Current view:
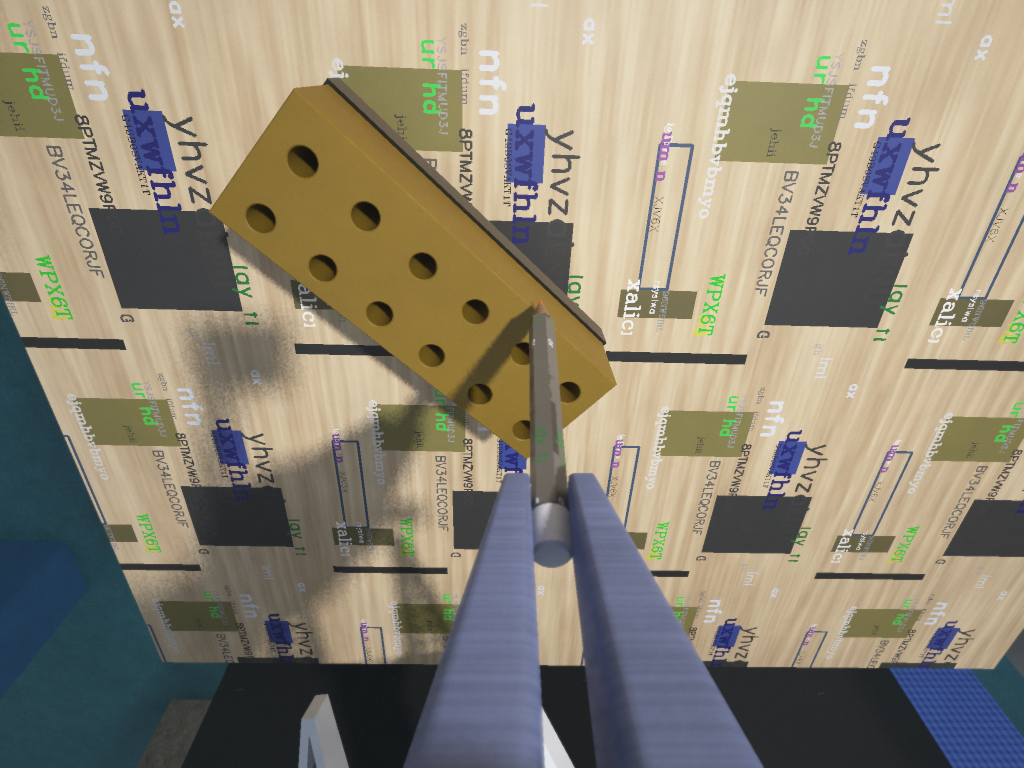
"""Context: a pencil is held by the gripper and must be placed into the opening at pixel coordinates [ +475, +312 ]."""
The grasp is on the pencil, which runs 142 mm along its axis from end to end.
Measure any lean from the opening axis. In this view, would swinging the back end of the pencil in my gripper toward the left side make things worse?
Yes
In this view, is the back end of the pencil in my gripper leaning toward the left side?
Yes
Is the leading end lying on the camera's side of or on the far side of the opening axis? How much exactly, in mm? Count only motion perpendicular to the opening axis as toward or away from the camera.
Camera's side, 5.8 mm
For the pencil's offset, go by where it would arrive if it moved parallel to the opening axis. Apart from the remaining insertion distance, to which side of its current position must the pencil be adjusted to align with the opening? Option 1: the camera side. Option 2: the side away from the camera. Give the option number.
2
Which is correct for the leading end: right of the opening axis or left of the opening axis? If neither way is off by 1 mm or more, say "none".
Right
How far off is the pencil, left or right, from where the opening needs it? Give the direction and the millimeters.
30.3 mm right
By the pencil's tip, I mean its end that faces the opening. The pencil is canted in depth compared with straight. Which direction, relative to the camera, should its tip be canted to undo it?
Away from the camera
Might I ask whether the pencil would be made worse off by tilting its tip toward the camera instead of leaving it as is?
Yes
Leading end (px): (540, 301)
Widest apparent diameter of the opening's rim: 26 px
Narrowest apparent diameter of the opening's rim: 24 px
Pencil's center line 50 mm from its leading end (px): (543, 360)
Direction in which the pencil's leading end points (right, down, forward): [0.02, -0.58, 0.81]
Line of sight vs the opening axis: 22°
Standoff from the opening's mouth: 1.7 mm
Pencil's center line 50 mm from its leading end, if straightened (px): (548, 348)
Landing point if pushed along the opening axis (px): (540, 299)
